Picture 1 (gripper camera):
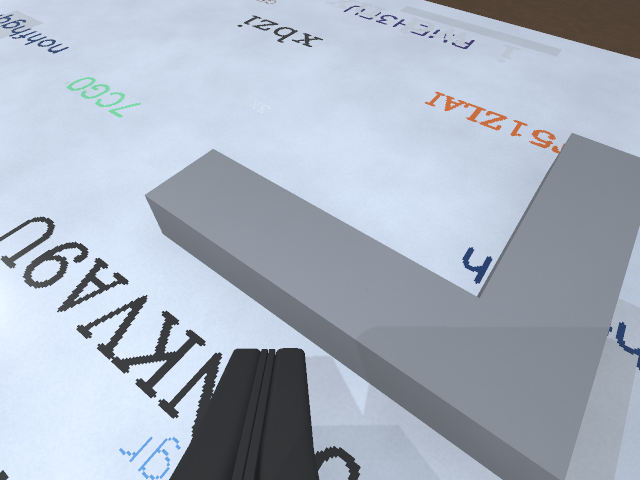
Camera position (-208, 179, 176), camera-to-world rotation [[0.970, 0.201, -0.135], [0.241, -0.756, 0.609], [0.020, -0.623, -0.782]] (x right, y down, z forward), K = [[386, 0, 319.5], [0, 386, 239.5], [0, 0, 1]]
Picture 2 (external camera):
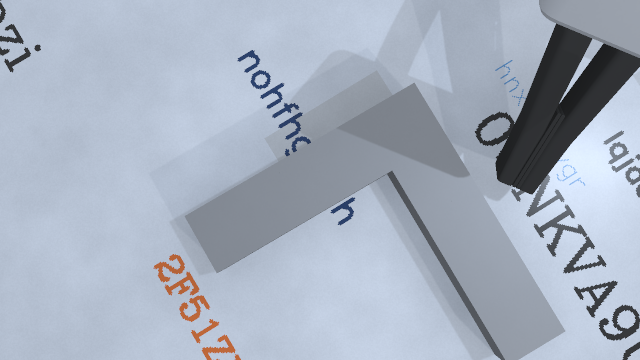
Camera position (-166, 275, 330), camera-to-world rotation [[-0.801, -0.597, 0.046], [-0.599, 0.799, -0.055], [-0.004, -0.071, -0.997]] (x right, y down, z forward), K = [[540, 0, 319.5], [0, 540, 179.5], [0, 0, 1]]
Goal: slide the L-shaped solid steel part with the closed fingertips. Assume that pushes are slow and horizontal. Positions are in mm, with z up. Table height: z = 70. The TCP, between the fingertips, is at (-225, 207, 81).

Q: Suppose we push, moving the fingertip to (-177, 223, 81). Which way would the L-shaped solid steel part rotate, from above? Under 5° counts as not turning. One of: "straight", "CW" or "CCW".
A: CCW

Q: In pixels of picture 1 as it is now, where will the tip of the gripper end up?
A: (474, 370)

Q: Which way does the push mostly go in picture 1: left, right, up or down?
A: right

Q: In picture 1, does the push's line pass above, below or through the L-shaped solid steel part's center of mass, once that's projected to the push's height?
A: Below it
